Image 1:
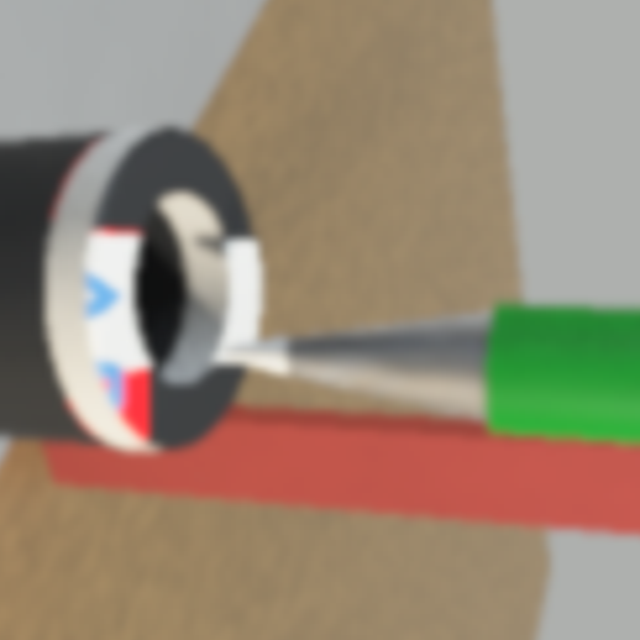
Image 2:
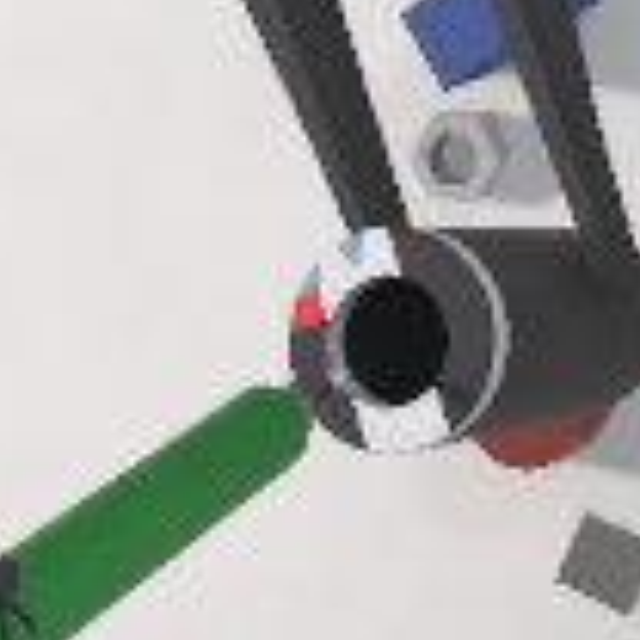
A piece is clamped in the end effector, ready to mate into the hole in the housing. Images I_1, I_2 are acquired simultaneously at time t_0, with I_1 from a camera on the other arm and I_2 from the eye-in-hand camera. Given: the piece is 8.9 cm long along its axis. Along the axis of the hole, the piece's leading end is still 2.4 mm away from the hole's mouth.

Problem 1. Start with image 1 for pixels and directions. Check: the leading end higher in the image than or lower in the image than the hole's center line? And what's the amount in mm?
Lower, 4 mm
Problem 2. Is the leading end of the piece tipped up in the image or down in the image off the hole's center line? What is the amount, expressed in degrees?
Up, 2°
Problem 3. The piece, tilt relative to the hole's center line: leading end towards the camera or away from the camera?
Towards
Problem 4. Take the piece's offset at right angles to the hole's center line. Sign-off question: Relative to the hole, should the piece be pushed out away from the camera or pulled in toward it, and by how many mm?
In toward the camera, 2 mm
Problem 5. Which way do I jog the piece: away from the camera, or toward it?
toward
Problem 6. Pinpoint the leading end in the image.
[226, 352]
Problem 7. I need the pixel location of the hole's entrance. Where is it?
[183, 289]
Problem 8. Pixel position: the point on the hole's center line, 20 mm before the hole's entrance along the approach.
[480, 289]
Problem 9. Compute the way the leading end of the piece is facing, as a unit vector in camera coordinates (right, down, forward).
[-0.89, -0.04, 0.46]
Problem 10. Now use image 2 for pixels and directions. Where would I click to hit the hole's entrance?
[386, 342]
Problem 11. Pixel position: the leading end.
[342, 374]
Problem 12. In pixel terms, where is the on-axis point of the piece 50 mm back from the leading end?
[81, 563]
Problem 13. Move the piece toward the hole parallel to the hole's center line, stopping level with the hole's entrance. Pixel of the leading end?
[353, 372]
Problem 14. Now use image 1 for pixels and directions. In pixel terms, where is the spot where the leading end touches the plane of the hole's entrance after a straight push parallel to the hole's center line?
[195, 351]
